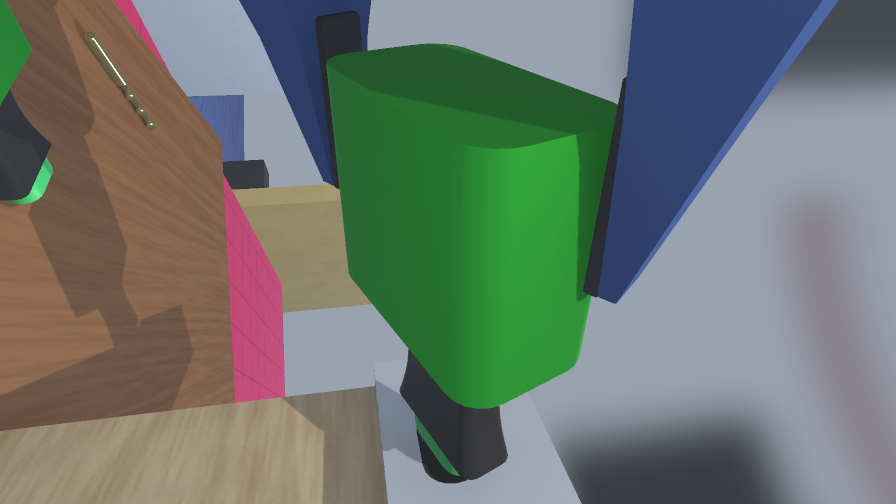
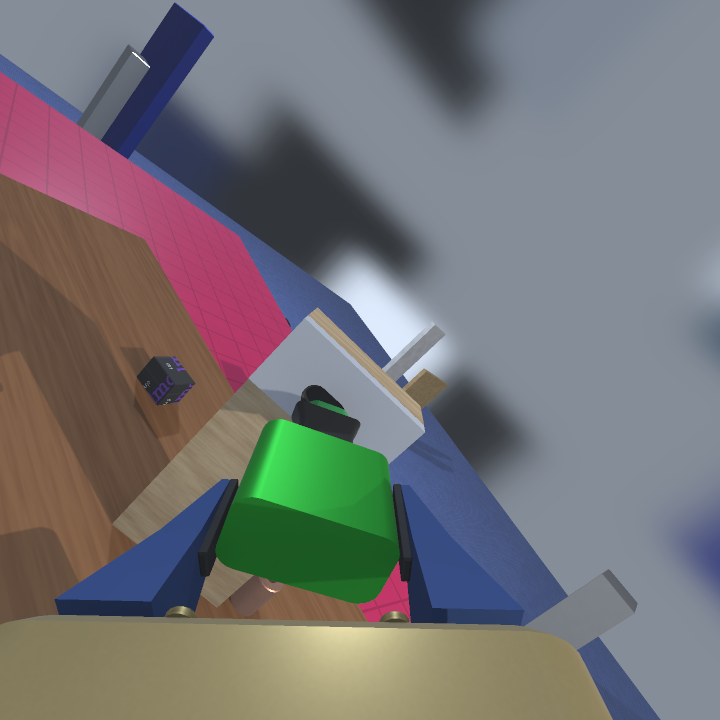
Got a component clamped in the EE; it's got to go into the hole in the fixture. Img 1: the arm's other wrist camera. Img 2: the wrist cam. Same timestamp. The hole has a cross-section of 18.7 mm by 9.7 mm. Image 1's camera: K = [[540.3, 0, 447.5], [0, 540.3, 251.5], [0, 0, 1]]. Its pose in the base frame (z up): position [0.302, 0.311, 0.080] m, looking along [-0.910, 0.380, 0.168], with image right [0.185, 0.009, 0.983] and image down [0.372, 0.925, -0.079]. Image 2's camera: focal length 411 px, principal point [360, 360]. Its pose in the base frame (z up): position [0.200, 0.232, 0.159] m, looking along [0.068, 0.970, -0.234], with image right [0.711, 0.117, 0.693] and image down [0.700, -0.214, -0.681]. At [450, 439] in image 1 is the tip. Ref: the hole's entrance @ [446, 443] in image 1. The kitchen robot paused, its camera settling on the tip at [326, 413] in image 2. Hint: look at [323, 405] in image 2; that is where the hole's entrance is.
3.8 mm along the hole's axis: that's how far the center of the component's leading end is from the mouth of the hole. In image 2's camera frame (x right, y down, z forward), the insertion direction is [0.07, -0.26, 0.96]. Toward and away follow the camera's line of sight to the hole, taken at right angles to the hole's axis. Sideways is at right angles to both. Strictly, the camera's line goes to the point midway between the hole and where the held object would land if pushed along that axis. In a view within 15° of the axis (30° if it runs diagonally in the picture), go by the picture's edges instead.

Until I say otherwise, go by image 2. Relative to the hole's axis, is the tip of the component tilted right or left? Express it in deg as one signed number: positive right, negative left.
-6
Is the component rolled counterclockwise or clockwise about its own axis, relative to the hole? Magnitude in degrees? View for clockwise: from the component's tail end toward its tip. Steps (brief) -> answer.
Across its tip, its midline runs from [306, 406] to [346, 420]
Matched to the hole, that would run from [310, 400] to [342, 426]
So it's rolled about 22° counterclockwise
=> 22° counterclockwise
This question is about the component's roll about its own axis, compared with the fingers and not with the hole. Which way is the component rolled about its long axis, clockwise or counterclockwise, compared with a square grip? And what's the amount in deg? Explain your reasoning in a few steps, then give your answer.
Across its tip, its midline runs from [306, 406] to [346, 420]
Square in the fingers, that would run from [305, 413] to [348, 414]
So it's rolled about 20° clockwise
=> 20° clockwise
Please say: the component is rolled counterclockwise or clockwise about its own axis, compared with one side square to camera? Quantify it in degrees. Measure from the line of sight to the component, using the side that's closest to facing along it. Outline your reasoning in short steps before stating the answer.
Across its tip, its midline runs from [306, 406] to [346, 420]
Square to the camera, that would run from [305, 411] to [348, 416]
So it's rolled about 14° clockwise
=> 14° clockwise
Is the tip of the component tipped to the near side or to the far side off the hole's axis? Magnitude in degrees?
3° to the near side
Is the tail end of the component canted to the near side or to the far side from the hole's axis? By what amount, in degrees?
3° to the far side
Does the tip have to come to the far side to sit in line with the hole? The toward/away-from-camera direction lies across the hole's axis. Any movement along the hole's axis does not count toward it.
No
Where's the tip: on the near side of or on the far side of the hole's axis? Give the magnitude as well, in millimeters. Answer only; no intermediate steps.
1.0 mm to the far side
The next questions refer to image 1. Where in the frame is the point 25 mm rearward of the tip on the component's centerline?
[452, 348]
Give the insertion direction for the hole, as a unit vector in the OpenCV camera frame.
[0.00, 0.90, 0.44]
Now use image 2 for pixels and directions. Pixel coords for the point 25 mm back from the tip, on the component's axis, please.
[322, 447]
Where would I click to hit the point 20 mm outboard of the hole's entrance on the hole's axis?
[314, 425]
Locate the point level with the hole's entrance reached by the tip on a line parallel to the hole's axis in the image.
[328, 410]
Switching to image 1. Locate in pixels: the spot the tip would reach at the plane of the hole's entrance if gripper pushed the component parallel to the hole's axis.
[449, 453]
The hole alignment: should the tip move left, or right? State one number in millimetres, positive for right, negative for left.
-0.6
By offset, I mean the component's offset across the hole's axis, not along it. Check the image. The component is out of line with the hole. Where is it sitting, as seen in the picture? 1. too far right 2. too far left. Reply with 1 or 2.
1
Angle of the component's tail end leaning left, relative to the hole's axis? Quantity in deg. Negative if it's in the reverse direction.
-1
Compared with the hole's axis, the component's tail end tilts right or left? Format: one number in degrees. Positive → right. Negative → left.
1
